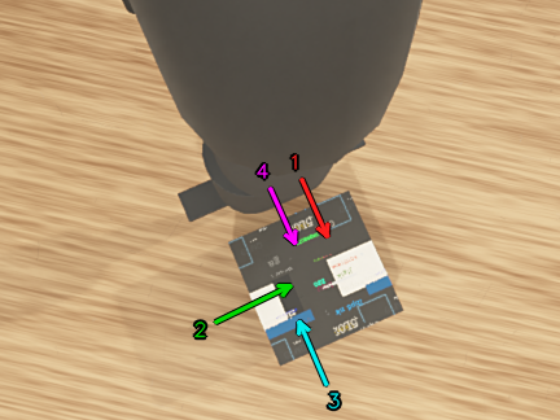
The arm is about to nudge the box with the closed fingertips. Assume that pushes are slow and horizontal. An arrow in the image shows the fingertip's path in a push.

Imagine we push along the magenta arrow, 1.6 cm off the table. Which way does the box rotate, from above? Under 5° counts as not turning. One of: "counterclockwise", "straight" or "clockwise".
straight
